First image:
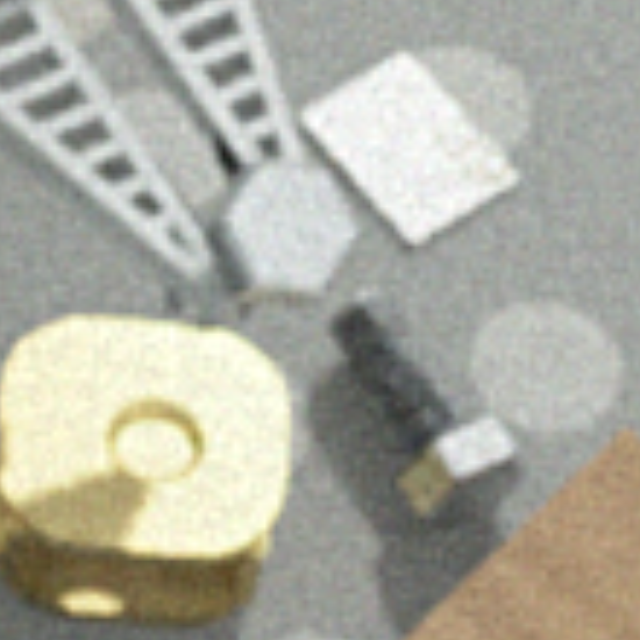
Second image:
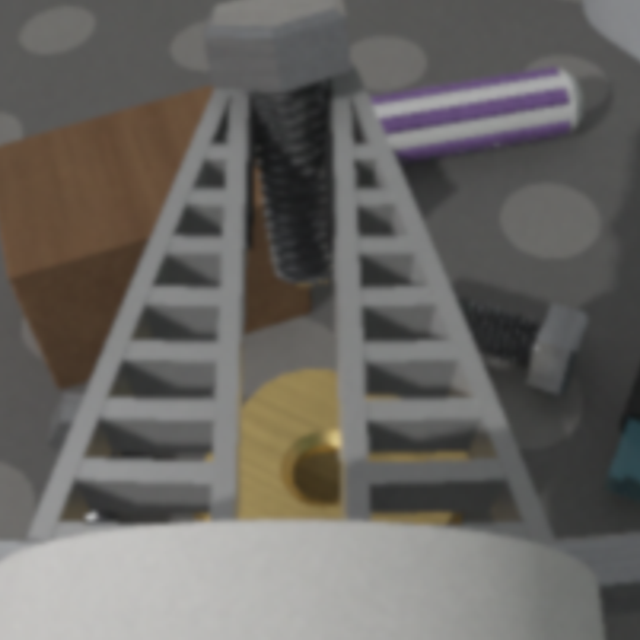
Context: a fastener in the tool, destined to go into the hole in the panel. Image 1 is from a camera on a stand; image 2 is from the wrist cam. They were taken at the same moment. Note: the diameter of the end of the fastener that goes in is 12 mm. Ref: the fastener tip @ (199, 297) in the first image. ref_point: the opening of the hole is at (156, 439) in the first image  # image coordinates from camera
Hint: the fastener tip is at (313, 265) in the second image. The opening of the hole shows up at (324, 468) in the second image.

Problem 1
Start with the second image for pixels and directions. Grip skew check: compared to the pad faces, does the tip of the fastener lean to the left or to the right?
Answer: right

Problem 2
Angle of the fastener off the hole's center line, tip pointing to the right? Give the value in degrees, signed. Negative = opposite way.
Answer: 2

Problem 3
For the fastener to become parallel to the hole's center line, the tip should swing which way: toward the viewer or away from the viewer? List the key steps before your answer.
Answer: Tip at (313, 265)
30 mm back along its center line: (284, 77)
If it were straight, that would be at (297, 115)
The difference has a component of 50.6 px away from the viewer
At about 4.88 px/mm, that's 50.6 / 4.88 = 10.4 mm
Its top leans asin(10.4 / 30) = 20° that way, so its tip points toward the viewer
So: away

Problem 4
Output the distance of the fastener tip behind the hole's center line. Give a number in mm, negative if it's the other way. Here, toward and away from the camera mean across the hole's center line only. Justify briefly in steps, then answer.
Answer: The second image: tip at (313, 265), hole at (324, 468)
The first image: tip at (199, 297), hole at (156, 439)
Let g be the gap along the axis, d the offset away from the second image's camera, and s the offset to the right in the second image
s ≈ 1.9 mm
In the second image it looks 30.1 mm out along the axis: 0.48 g + 0.88 d - 0.01 s = 30.1
In the first image it looks 22.1 mm out along the axis: 0.5 g - 0.63 d - 0.59 s = 22.1
Solving: g = 53.1 mm, d = 5.3 mm
So: 5.3

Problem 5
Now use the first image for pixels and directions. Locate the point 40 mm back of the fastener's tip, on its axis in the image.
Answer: (292, 224)

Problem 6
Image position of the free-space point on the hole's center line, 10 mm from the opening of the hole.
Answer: (162, 408)

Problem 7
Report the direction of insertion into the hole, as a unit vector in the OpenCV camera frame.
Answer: [-0.03, 0.50, 0.87]

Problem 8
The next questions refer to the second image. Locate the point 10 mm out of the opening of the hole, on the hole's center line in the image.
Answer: (321, 441)

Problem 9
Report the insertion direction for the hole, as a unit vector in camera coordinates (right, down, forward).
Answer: [0.08, 0.74, 0.67]

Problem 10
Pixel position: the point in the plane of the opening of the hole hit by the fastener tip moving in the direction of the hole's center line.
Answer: (332, 443)

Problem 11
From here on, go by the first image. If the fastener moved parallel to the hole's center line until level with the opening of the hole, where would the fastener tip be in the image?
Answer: (164, 469)
